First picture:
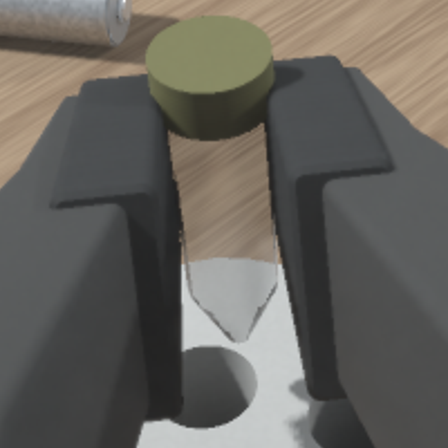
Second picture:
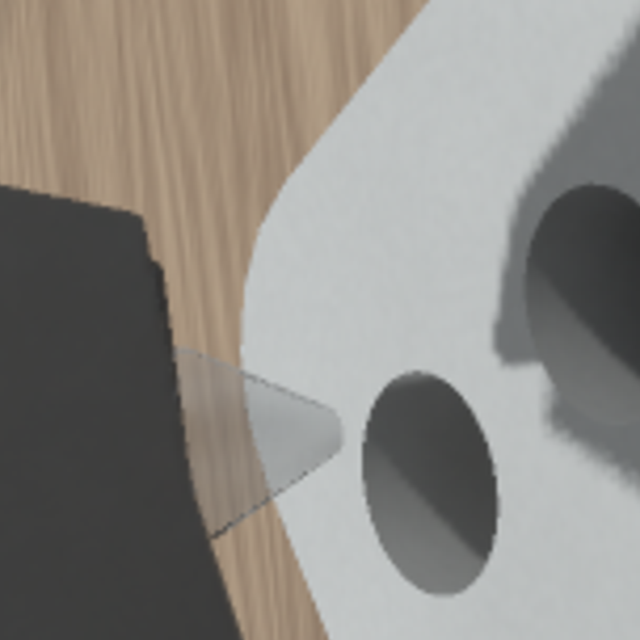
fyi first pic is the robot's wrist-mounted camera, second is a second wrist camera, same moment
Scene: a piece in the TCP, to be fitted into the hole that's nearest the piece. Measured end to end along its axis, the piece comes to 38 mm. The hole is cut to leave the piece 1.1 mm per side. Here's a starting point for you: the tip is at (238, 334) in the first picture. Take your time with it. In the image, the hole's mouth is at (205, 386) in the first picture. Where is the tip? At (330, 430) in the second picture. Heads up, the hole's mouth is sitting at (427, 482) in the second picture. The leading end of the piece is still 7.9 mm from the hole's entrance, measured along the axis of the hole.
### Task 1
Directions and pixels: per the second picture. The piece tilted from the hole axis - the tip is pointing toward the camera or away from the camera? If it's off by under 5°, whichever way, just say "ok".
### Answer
ok

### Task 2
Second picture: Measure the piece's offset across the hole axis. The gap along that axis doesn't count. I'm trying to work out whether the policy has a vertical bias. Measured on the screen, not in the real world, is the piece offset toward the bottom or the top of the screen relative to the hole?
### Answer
Top

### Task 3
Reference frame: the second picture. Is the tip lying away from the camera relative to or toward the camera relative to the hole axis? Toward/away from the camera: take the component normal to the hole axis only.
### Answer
Toward

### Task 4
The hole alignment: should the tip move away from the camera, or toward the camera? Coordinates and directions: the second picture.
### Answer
Away
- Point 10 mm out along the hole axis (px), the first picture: (197, 325)
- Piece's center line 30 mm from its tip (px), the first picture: (216, 121)
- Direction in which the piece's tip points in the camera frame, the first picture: [0.03, 0.76, 0.65]
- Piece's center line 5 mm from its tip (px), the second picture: (249, 439)
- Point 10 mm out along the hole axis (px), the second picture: (272, 500)
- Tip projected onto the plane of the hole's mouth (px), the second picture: (452, 418)
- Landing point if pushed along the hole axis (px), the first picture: (243, 382)
